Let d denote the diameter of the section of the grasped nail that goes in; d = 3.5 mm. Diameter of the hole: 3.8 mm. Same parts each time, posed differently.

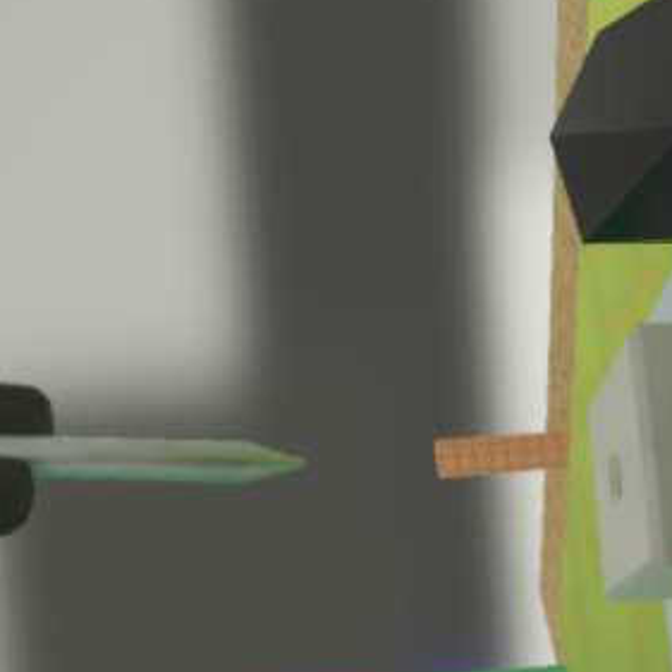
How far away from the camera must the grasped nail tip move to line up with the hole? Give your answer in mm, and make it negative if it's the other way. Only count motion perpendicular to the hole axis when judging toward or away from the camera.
2.4
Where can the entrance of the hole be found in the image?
(615, 481)
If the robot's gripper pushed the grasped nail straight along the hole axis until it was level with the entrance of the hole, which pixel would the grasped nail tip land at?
(619, 451)
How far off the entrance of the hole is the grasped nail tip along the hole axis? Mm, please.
27.2 mm

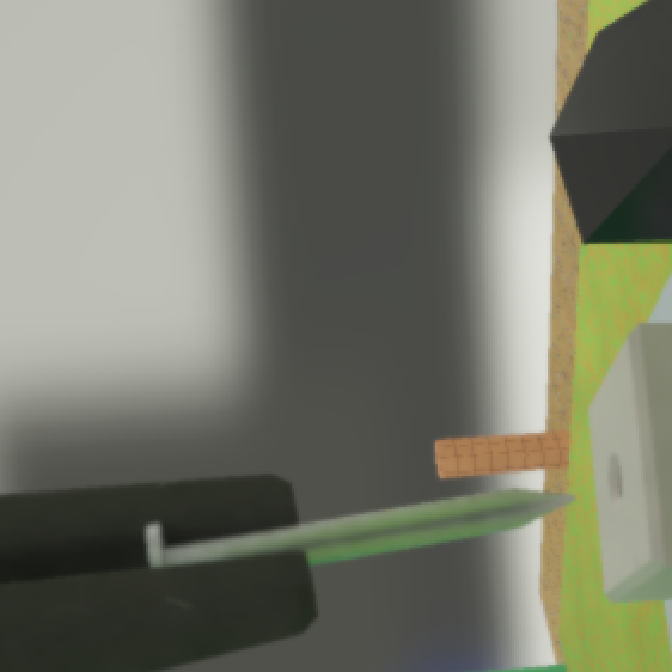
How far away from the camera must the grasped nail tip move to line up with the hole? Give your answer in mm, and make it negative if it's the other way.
1.6
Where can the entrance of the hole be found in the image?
(615, 481)
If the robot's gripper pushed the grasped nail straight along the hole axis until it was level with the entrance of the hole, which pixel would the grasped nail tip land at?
(619, 495)
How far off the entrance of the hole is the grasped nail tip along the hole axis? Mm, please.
4.1 mm

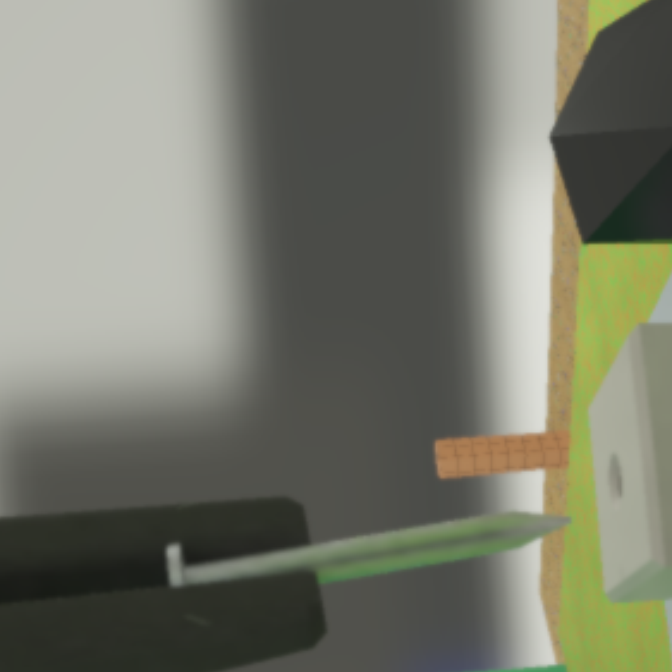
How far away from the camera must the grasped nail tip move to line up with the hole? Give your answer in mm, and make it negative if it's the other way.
-3.4
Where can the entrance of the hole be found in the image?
(615, 481)
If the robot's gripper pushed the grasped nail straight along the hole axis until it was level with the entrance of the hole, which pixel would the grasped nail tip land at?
(608, 517)
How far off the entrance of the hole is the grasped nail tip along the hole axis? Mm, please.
3.6 mm

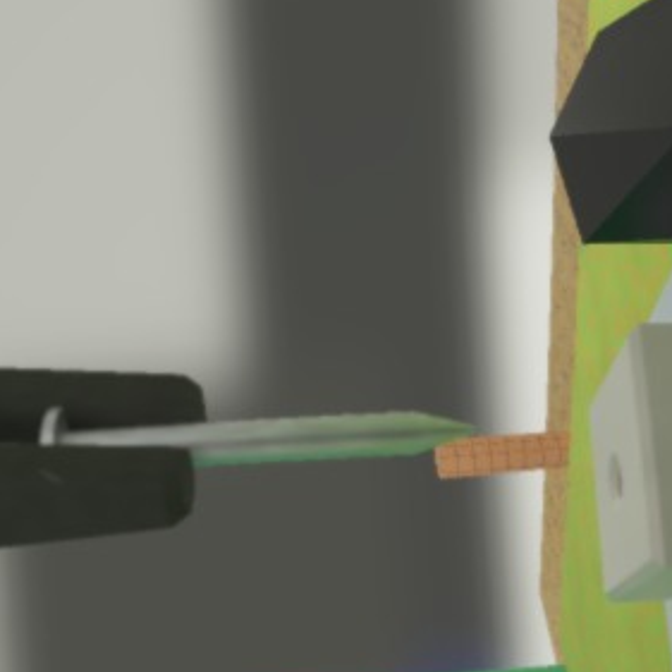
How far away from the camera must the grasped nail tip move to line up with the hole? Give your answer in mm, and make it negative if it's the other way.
4.9
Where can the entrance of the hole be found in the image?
(615, 481)
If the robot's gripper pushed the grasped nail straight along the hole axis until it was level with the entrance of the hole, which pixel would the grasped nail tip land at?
(625, 424)
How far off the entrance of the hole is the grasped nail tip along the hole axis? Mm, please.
12.6 mm

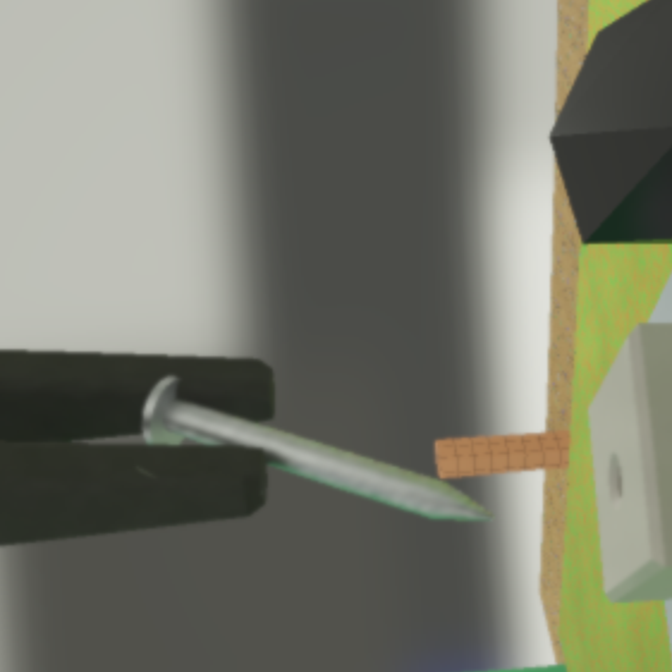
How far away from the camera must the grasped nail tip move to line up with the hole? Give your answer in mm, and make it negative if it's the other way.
-1.1
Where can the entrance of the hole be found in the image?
(615, 481)
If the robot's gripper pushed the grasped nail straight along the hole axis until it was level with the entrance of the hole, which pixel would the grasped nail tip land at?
(613, 512)
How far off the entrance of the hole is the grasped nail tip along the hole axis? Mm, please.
11.0 mm

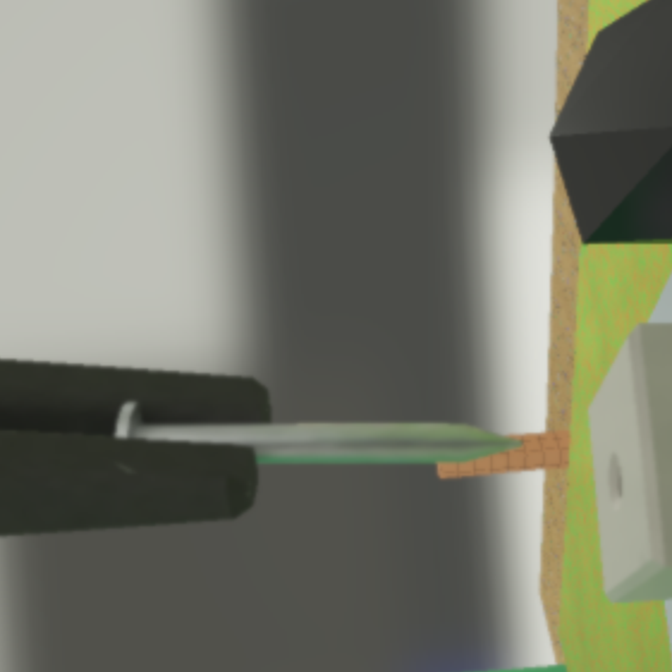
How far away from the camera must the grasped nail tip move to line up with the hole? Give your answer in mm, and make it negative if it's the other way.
-1.0
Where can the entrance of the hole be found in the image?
(615, 481)
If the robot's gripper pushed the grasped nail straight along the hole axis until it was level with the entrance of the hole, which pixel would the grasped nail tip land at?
(611, 440)
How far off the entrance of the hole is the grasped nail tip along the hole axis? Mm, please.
8.1 mm

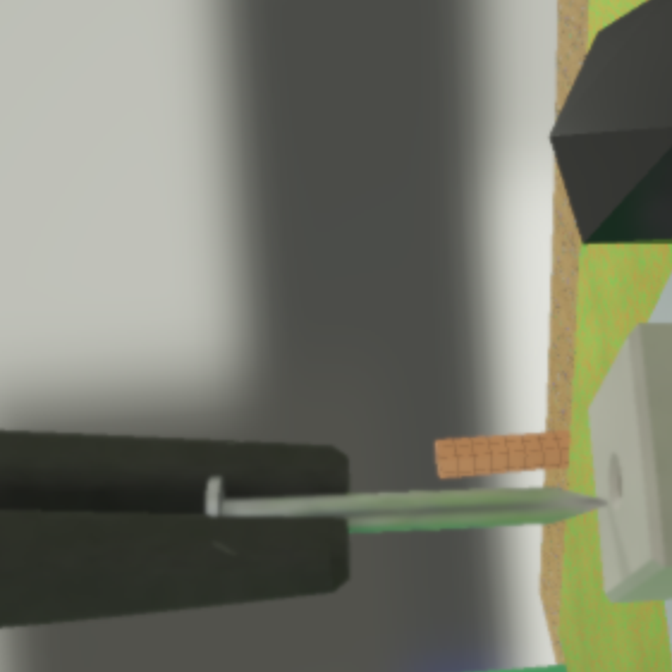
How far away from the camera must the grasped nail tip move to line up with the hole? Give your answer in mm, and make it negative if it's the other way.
-3.4
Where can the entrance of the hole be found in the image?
(615, 481)
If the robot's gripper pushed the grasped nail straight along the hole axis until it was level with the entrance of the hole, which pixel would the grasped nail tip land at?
(608, 502)
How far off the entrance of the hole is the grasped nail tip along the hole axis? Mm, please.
0.1 mm

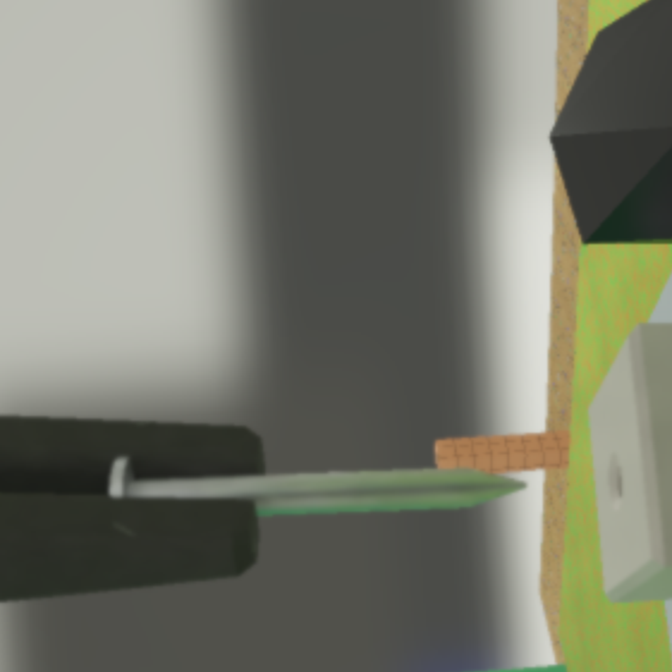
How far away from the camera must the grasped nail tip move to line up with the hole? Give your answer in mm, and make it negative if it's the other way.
0.0
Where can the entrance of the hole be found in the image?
(615, 481)
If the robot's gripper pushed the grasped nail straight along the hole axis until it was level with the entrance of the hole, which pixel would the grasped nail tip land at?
(615, 481)
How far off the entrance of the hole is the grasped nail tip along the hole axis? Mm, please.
7.9 mm
